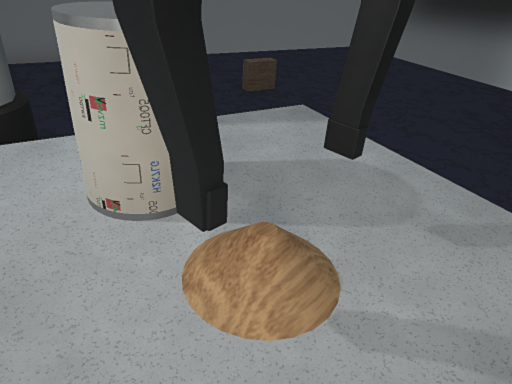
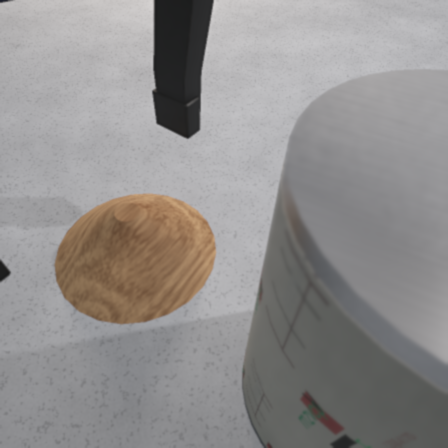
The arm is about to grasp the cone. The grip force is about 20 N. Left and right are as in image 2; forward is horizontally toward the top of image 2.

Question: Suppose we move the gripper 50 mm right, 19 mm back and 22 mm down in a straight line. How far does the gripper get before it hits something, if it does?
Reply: All the way
